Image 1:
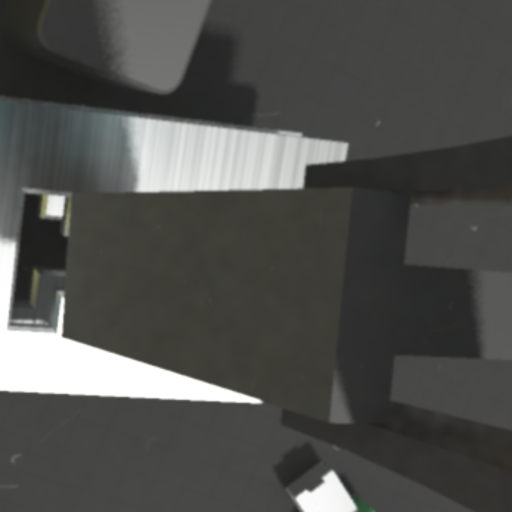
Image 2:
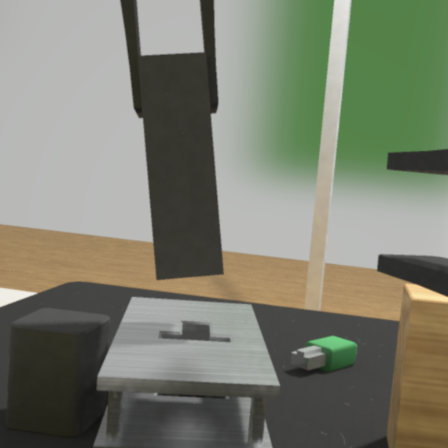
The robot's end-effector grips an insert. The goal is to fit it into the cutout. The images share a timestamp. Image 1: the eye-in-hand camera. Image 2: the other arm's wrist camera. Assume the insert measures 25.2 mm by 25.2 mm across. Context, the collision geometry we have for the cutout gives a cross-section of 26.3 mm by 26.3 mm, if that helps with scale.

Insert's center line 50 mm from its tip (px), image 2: (180, 147)
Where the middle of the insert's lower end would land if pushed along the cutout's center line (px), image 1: (101, 248)

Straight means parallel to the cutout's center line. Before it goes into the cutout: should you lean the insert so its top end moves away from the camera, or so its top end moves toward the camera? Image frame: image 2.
toward

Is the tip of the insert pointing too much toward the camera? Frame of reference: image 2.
Yes
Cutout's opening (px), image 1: (83, 266)
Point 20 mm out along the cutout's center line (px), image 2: (200, 280)

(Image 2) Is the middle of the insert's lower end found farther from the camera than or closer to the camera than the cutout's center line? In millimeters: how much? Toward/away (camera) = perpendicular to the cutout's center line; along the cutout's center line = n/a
Farther, 3.0 mm

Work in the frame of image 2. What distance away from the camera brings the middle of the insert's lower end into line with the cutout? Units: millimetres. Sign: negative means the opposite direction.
-3.0
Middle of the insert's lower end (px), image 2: (190, 274)
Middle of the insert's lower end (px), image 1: (131, 270)

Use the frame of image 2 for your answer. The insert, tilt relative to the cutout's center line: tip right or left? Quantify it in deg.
Right, 9°

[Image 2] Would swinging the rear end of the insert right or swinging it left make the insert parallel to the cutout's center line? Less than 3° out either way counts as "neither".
Right
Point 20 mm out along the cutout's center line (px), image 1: (110, 288)
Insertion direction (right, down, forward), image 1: [-0.26, -0.26, 0.93]
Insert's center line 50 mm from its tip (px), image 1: (278, 290)

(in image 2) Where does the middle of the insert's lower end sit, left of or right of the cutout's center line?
Left

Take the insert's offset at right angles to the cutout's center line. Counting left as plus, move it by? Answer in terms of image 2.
-3.9 mm
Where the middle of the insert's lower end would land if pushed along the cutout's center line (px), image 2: (186, 327)
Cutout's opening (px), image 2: (196, 330)
